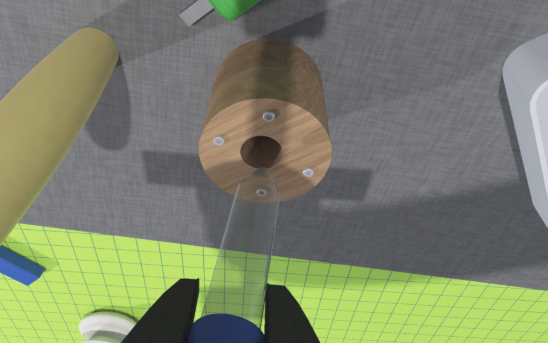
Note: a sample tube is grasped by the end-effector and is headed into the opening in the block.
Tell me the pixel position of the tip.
(263, 171)
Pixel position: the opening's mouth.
(261, 152)
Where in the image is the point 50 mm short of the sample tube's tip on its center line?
(243, 262)
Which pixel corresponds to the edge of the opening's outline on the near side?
(262, 135)
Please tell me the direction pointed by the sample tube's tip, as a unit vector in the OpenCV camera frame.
[0.10, -0.58, 0.81]
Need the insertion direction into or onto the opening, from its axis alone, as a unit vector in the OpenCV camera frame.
[0.02, -0.66, 0.75]
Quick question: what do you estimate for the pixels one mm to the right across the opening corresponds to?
2.3
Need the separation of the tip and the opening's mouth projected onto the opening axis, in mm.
11 mm
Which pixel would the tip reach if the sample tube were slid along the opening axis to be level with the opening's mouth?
(264, 154)
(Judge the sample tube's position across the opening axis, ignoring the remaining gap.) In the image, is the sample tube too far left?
No
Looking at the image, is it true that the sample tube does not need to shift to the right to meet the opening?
Yes
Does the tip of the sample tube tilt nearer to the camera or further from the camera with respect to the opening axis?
Further
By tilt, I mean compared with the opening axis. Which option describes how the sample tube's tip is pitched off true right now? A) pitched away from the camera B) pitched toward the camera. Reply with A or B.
A
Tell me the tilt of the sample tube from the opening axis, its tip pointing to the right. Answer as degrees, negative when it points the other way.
5
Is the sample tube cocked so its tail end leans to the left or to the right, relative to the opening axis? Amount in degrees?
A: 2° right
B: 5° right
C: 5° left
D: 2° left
C
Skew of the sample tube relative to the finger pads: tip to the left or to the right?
Right
